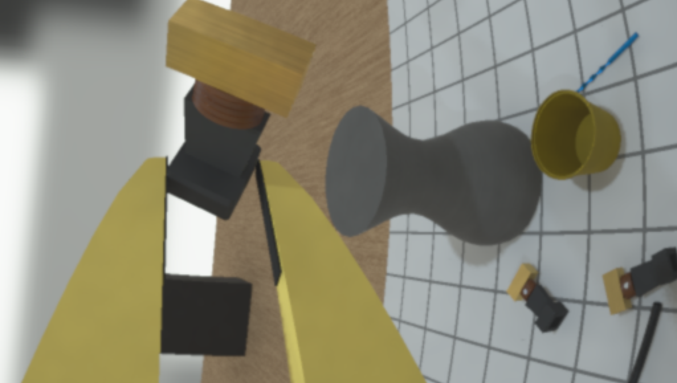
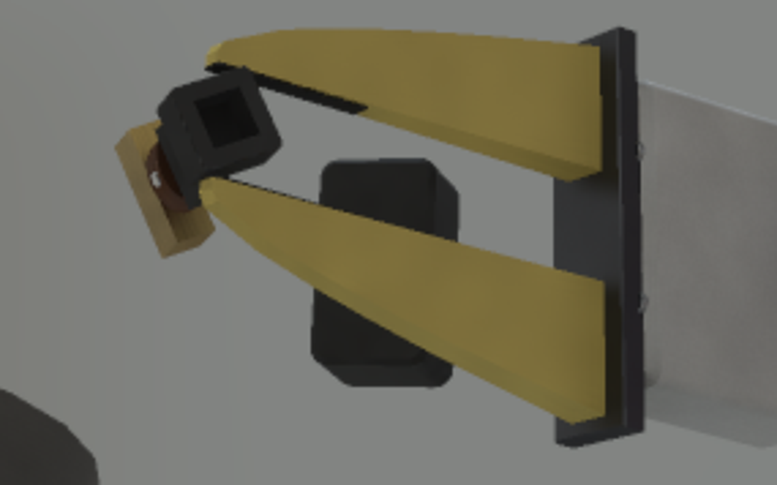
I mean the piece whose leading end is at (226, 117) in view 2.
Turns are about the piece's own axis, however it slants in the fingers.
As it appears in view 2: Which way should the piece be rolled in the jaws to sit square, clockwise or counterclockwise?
clockwise
